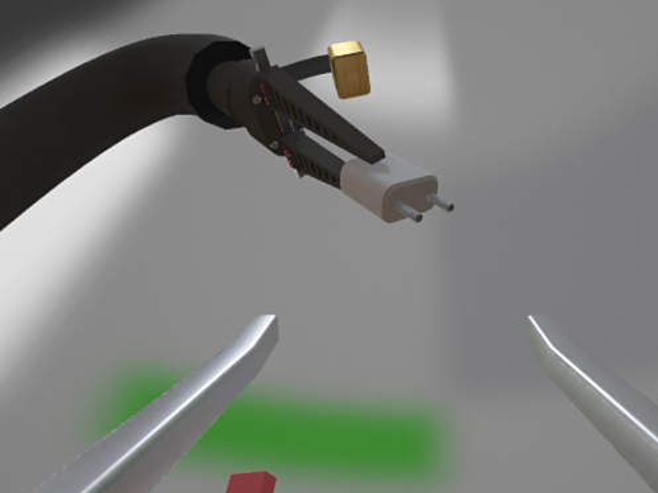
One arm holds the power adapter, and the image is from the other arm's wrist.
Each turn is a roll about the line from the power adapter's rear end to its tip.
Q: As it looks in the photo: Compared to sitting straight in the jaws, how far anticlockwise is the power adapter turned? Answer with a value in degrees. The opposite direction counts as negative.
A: -17

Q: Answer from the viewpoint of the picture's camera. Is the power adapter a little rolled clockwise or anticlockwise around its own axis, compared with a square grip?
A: clockwise

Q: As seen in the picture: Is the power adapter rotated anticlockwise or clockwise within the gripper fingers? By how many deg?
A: 17° clockwise

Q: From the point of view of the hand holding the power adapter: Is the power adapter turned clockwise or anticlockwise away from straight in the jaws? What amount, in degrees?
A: 17° anticlockwise
